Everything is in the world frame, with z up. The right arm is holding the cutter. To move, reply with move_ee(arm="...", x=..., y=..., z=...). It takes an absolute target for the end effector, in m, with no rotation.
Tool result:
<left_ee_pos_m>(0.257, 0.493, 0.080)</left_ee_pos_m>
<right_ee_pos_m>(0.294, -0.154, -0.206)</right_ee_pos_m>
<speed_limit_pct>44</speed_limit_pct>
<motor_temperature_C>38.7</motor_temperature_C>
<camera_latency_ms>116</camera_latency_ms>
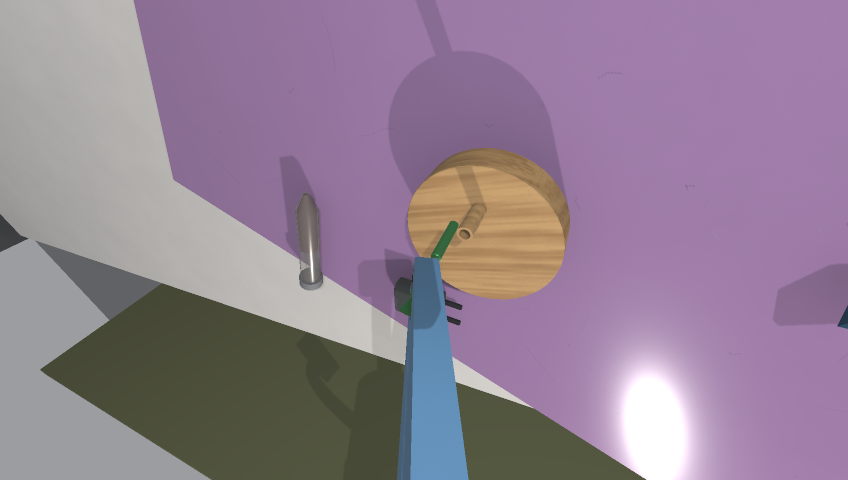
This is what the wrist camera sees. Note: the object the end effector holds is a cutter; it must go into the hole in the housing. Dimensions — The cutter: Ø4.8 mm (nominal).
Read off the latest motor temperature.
38.7 C
